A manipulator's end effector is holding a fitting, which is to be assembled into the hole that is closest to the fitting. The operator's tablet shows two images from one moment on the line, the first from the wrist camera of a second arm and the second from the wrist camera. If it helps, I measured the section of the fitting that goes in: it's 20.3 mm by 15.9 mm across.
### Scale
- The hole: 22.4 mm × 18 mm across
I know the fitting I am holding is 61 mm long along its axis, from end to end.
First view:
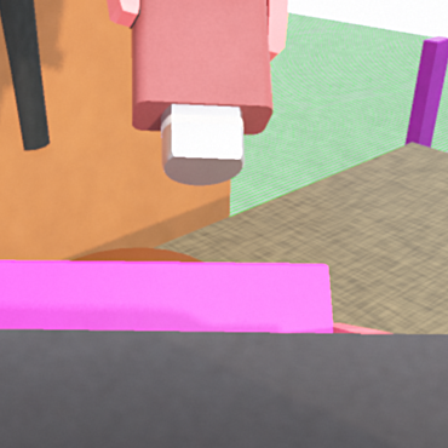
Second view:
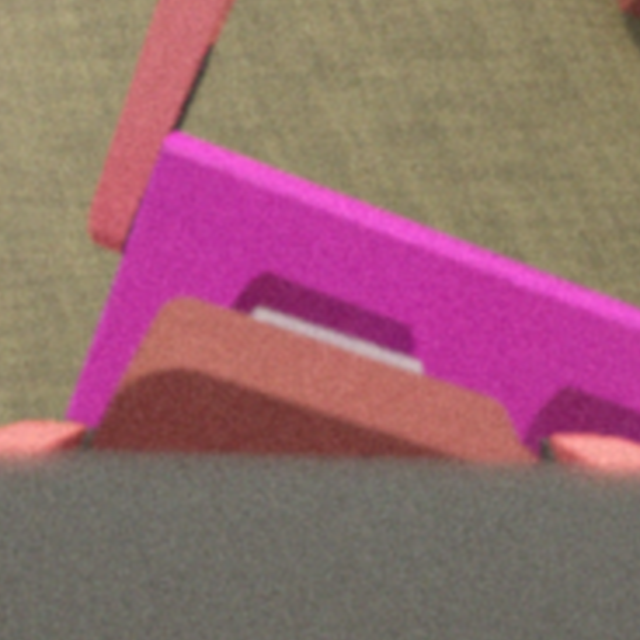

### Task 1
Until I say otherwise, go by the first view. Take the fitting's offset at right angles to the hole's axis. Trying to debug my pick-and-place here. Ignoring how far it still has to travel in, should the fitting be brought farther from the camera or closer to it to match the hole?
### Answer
Farther
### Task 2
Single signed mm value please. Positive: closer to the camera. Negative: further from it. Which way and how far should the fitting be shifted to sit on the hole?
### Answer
-2
